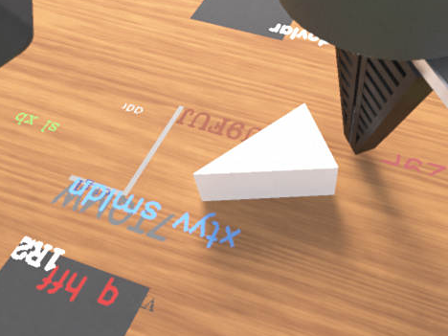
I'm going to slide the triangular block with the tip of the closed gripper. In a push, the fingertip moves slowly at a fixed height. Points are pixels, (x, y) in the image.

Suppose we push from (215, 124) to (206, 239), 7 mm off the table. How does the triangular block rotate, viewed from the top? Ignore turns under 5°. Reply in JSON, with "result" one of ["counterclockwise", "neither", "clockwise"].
{"result": "counterclockwise"}

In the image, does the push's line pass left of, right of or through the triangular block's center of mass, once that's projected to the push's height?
Left of it

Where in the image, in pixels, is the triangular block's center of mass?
(280, 161)
